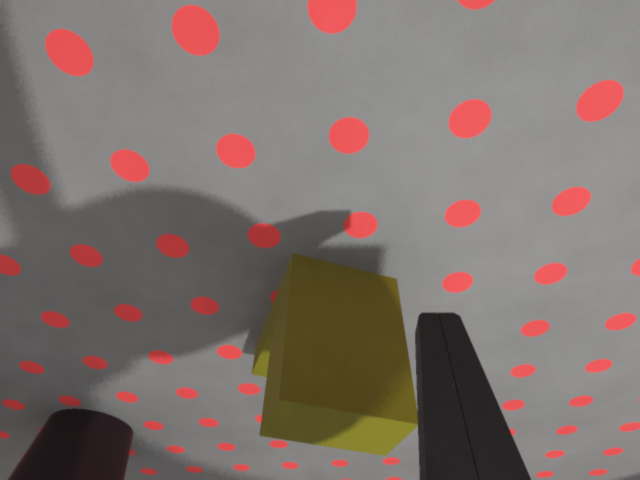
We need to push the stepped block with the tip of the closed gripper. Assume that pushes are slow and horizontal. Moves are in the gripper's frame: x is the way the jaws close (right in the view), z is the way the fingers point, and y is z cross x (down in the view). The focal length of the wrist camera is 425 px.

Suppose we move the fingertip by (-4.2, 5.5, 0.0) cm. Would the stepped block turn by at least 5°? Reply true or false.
true

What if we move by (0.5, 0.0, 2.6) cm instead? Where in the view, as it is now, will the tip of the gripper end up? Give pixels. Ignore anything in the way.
(437, 253)

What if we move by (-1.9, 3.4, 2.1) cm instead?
(355, 331)

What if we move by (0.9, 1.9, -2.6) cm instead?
(478, 450)

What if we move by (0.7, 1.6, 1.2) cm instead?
(442, 320)
